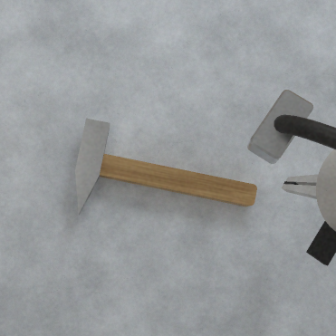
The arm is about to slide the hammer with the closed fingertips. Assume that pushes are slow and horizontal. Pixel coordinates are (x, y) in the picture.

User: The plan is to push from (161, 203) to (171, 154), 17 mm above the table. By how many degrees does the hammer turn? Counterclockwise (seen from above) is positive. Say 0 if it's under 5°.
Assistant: 28
